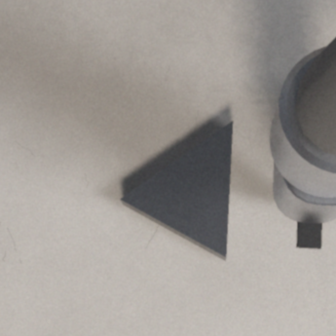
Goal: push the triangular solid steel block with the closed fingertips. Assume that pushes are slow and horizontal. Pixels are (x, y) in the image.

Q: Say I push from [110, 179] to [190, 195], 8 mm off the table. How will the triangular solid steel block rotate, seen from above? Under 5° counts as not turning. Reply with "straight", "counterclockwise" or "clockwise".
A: counterclockwise
